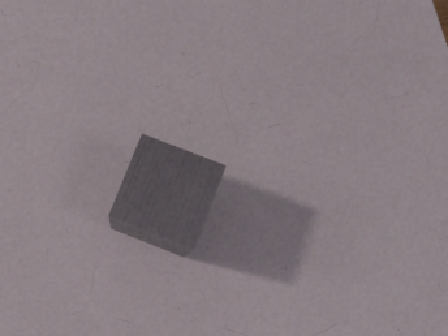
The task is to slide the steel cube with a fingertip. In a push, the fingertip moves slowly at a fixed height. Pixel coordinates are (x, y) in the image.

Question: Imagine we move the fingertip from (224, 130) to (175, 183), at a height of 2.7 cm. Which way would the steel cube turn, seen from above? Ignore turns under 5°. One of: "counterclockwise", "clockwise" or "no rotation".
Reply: no rotation
